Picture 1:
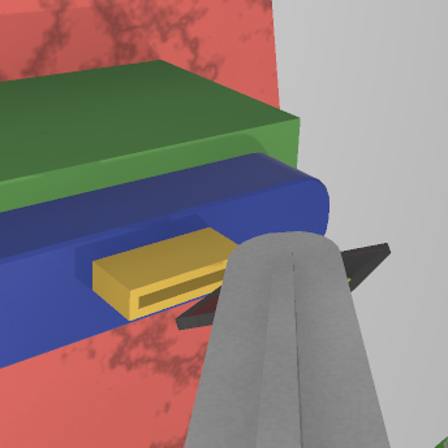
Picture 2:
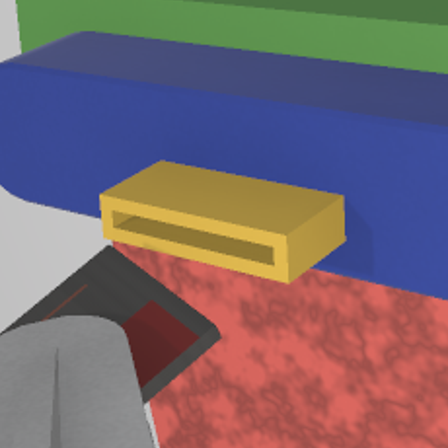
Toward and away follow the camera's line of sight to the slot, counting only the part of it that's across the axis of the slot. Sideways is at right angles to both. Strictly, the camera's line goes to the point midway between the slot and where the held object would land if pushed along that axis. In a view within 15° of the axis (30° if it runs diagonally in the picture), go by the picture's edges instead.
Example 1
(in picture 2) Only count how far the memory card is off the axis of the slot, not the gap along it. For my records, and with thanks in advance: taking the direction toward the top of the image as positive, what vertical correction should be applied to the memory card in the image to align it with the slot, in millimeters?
+3.3 mm

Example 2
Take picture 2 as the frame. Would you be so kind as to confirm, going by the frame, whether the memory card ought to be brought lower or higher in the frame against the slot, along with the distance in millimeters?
Higher, 3.3 mm

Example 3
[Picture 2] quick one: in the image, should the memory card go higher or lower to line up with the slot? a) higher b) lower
a

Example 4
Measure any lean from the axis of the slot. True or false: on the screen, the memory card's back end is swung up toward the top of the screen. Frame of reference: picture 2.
False

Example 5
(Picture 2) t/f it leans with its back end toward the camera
false

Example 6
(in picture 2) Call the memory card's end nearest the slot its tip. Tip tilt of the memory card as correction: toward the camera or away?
As correction, the tip should be tilted 34° away from the camera.
